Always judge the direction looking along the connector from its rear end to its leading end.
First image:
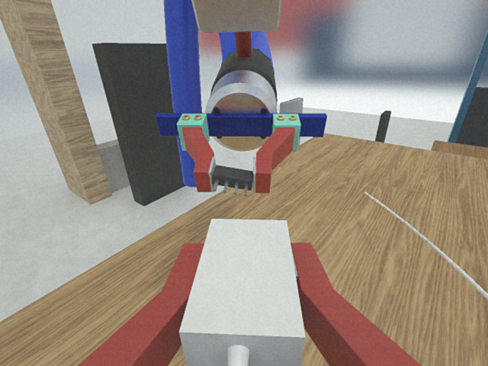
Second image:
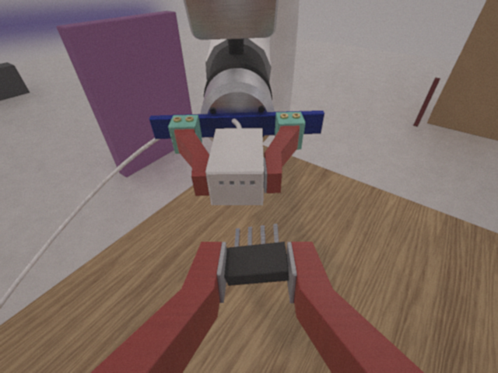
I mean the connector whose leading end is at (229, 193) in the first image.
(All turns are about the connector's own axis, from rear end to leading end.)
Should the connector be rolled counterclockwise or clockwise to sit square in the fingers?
Clockwise
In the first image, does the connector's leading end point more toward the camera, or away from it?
Toward
